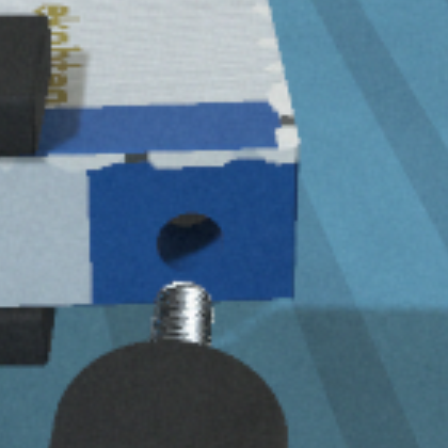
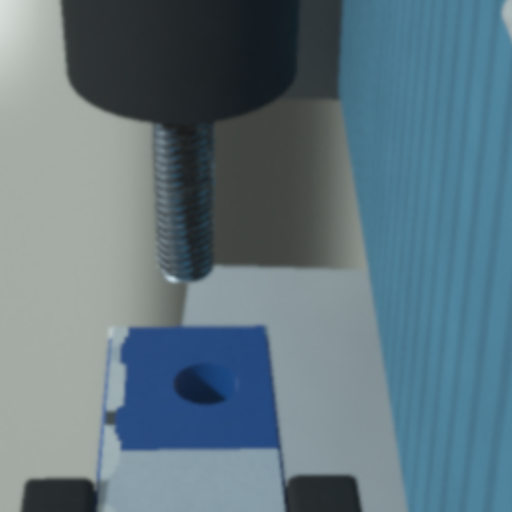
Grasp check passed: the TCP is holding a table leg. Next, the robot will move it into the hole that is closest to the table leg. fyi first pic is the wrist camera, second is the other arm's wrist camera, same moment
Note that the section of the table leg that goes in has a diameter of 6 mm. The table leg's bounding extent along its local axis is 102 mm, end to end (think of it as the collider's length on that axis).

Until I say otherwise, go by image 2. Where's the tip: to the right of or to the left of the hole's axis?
Left

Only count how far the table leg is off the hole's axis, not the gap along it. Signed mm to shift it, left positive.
-2 mm

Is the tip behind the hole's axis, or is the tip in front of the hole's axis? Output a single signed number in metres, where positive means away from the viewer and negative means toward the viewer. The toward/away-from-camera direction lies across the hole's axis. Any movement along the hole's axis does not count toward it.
-0.002

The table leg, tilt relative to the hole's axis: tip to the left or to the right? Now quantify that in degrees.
0°

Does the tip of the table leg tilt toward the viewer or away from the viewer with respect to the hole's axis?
Away
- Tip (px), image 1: [183, 305]
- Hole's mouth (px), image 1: [190, 243]
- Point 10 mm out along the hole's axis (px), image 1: [195, 290]
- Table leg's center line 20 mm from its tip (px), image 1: [172, 418]
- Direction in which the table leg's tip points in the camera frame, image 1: [0.10, -0.56, 0.82]
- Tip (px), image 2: [185, 266]
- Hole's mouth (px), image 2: [205, 383]
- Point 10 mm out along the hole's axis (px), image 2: [205, 309]
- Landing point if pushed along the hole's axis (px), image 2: [187, 392]
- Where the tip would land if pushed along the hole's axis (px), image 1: [176, 226]
